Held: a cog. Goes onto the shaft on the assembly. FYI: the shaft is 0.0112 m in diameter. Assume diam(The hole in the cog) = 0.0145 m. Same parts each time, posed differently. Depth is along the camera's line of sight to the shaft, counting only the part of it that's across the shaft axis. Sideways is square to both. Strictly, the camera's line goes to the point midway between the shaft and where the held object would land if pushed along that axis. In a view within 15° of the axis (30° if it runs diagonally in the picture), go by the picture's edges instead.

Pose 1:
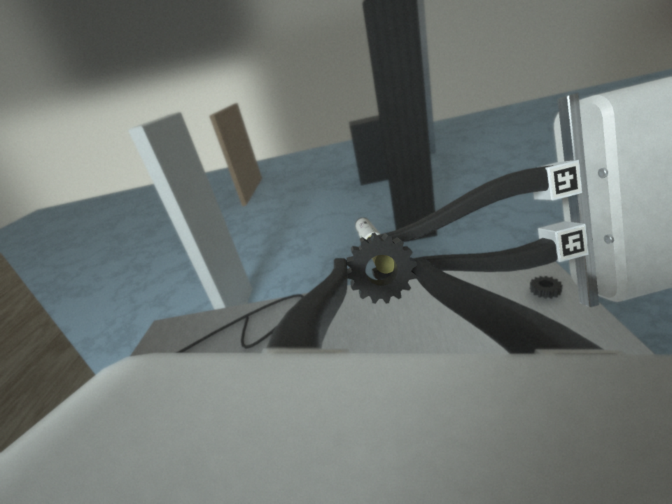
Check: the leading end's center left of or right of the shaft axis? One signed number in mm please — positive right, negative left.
-3.7
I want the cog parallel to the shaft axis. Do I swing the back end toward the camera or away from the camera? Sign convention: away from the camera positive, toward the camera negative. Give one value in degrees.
0
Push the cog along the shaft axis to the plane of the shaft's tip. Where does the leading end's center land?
(377, 262)
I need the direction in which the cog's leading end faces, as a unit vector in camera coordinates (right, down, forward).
[0.00, -0.20, 0.98]

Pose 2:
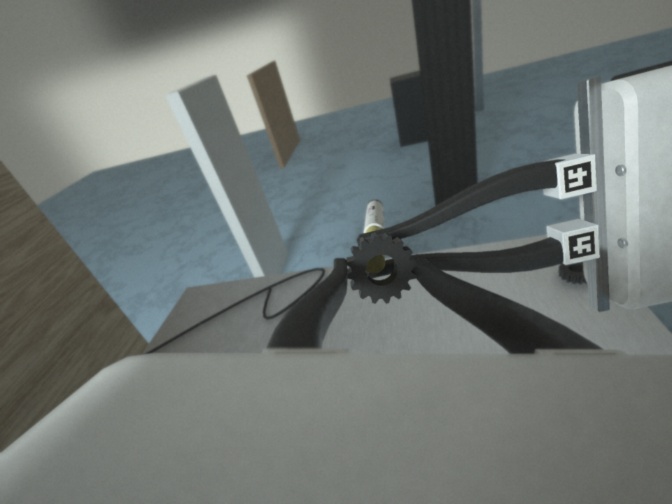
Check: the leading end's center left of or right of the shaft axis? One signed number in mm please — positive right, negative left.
2.6
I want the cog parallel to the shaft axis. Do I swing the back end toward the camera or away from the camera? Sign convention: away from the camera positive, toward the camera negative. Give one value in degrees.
6
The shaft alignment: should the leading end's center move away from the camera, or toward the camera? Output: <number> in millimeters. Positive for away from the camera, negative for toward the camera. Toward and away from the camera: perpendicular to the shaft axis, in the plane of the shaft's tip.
-0.4
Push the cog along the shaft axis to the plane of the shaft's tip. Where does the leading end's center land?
(379, 263)
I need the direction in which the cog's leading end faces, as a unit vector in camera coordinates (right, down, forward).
[0.00, -0.20, 0.98]

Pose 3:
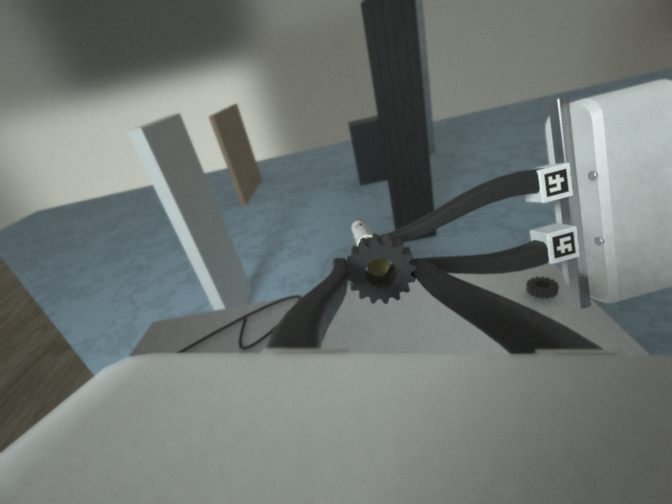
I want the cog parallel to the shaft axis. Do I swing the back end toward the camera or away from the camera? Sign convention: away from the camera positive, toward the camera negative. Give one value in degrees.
-7
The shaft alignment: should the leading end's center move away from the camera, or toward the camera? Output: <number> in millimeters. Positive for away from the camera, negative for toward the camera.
1.6
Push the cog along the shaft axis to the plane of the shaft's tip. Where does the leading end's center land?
(378, 261)
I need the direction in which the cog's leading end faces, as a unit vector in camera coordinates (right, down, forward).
[0.07, -0.36, 0.93]

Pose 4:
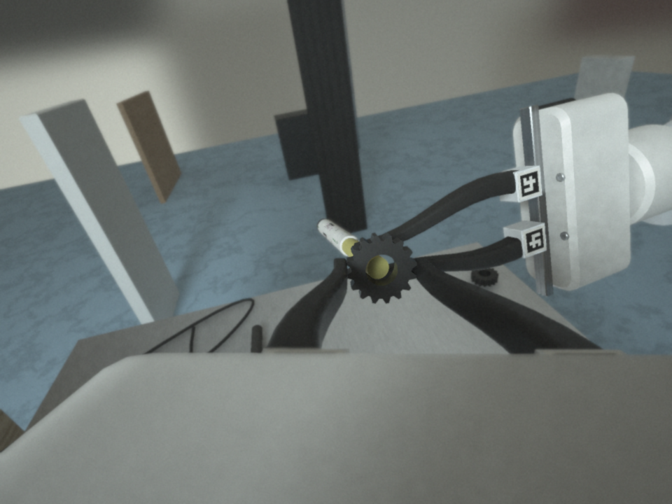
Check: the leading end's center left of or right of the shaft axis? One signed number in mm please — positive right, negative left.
-1.1
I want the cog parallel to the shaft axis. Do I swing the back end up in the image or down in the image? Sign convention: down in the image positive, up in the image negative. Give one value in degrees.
1
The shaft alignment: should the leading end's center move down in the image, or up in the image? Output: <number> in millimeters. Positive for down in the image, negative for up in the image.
2.6
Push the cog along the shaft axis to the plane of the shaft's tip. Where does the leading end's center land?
(376, 263)
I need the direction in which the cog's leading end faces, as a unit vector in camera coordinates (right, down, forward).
[0.00, -0.20, 0.98]

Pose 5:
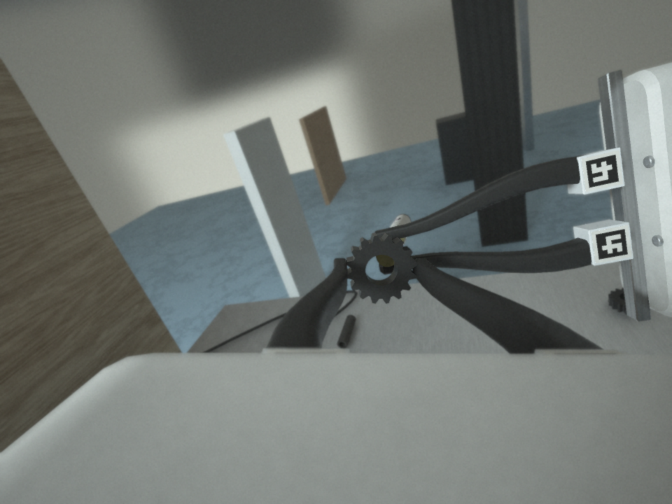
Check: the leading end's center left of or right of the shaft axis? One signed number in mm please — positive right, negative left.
-3.1
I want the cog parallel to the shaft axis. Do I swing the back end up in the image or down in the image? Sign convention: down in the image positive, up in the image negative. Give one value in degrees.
0
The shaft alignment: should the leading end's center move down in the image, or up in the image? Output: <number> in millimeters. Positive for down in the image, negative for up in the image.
-3.8
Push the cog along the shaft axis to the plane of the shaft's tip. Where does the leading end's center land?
(380, 262)
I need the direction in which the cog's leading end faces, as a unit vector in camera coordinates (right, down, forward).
[0.00, -0.20, 0.98]

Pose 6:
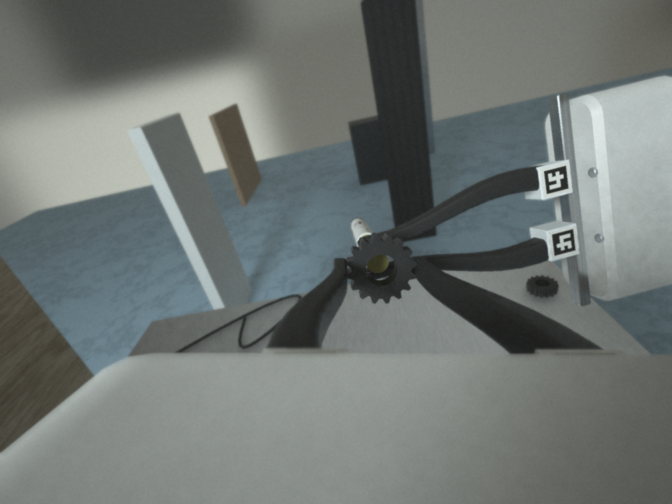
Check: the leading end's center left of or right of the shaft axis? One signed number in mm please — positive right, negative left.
0.0
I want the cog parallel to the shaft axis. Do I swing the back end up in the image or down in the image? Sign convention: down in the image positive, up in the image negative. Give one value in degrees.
0
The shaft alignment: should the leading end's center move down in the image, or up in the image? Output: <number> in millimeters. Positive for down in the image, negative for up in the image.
0.0
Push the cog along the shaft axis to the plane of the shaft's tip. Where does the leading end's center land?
(377, 262)
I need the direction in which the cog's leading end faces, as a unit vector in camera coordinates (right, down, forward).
[0.00, -0.20, 0.98]

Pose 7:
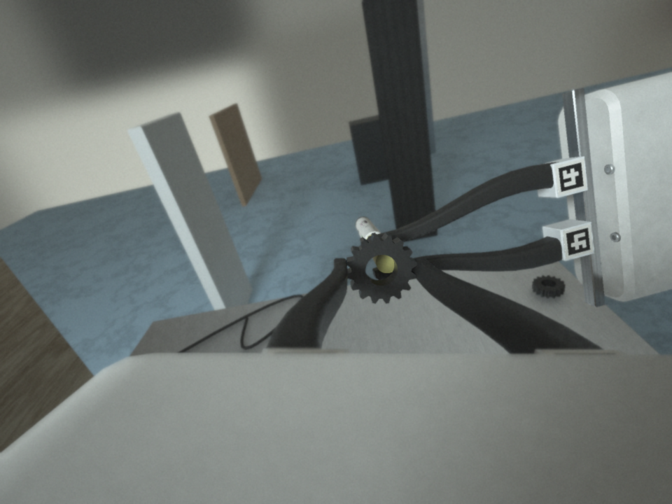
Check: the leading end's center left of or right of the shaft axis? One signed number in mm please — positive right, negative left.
-4.2
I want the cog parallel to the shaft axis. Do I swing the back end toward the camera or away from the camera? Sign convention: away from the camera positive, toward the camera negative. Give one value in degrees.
0
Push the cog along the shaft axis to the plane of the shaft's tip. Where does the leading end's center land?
(378, 264)
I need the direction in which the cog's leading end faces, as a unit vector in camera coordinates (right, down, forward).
[0.00, -0.20, 0.98]

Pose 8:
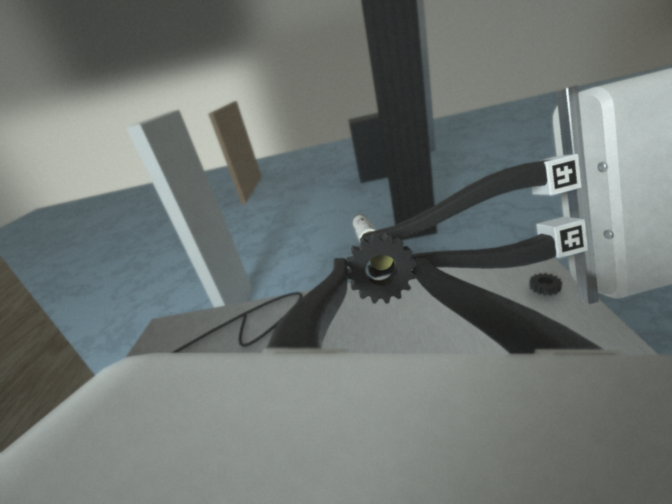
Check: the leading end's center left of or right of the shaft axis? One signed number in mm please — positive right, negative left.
-2.5
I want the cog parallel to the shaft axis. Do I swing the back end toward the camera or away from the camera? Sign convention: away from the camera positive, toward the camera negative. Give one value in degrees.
0
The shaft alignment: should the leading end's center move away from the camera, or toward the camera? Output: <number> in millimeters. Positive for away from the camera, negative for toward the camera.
-1.5
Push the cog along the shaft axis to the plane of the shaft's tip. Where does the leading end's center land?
(378, 264)
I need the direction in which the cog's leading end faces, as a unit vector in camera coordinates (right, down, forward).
[0.00, -0.21, 0.98]
